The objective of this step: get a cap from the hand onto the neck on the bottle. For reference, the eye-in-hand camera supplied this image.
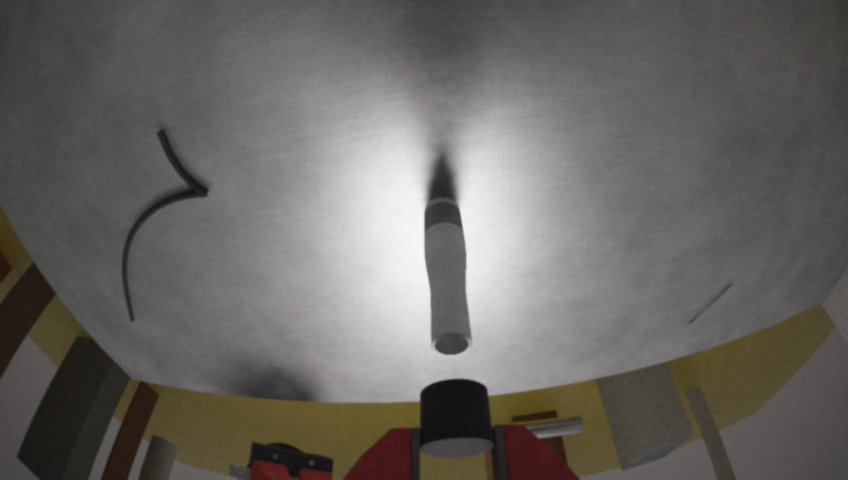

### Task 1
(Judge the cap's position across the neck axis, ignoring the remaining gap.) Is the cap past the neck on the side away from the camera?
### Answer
Yes
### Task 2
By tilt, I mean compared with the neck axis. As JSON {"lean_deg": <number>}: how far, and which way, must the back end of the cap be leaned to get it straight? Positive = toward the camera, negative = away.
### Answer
{"lean_deg": 2}
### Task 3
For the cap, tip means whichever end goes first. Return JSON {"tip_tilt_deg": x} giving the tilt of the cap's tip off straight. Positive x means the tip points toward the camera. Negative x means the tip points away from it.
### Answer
{"tip_tilt_deg": 2}
